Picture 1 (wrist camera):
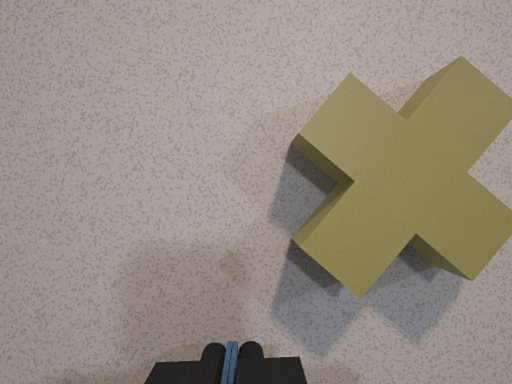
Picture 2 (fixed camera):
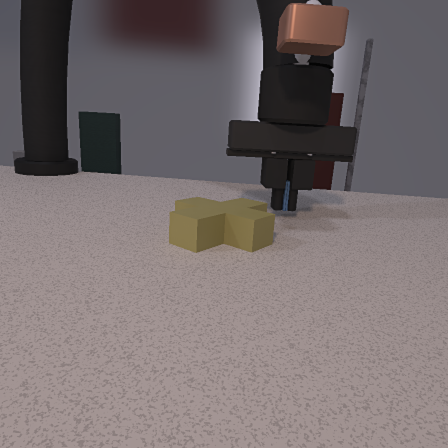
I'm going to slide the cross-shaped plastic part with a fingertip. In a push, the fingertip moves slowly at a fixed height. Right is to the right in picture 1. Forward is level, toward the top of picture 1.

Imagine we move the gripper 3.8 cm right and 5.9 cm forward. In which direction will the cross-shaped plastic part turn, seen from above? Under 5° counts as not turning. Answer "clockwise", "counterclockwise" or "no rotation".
clockwise
